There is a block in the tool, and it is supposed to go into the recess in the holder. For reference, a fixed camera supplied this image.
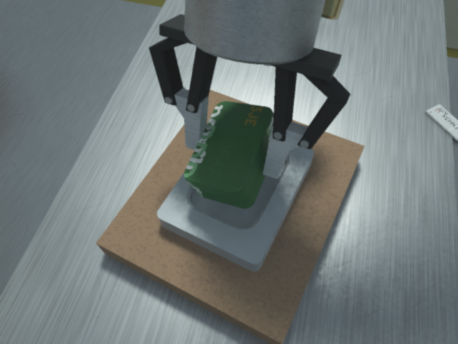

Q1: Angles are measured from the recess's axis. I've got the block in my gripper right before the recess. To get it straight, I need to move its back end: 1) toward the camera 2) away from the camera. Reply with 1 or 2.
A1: 2

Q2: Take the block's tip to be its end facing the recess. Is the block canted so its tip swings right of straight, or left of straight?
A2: Right

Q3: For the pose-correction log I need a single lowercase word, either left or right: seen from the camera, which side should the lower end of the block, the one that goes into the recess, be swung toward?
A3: left

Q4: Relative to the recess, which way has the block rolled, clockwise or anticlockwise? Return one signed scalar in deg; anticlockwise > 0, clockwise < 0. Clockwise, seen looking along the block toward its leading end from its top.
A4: 4

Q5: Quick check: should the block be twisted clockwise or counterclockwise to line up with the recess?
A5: clockwise

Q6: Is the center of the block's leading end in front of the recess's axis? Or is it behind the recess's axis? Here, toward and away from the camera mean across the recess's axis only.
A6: behind

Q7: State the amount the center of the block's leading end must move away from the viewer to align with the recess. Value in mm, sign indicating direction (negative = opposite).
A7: -1.7
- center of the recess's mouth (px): (239, 176)
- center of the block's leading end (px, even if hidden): (240, 162)
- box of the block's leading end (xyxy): [197, 121, 283, 210]
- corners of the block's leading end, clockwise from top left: (231, 121), (283, 130), (251, 210), (197, 195)
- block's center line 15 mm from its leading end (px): (233, 151)
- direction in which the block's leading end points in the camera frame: [0.33, 0.46, 0.83]
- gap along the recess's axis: 14.1 mm
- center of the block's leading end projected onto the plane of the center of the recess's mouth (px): (240, 174)
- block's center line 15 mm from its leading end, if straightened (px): (240, 149)
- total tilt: 18°
